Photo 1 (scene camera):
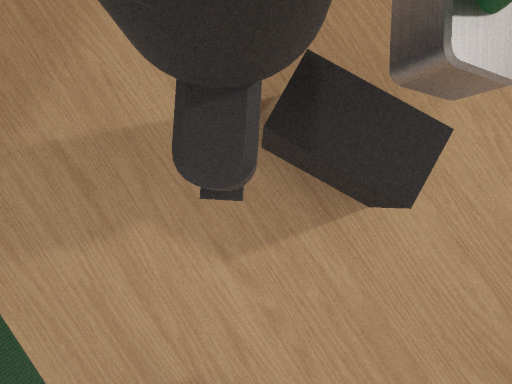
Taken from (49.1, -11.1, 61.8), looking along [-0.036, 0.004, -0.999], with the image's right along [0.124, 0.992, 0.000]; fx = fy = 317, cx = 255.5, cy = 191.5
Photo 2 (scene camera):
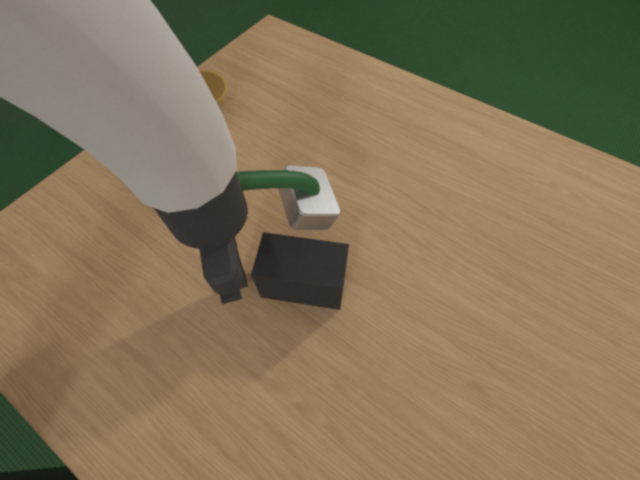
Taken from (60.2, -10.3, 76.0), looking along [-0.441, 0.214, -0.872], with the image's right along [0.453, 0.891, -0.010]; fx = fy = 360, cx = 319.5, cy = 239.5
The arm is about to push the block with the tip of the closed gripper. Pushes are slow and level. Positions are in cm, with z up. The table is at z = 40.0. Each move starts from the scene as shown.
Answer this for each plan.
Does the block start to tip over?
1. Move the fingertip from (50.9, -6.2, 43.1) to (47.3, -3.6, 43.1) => No.
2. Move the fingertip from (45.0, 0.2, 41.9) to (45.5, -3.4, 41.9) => No.
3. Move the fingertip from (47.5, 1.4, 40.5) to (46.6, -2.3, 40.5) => No.
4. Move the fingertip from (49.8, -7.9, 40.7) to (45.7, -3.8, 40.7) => No.
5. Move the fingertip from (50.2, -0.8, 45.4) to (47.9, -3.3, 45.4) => No.
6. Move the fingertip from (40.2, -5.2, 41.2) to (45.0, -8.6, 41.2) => No.
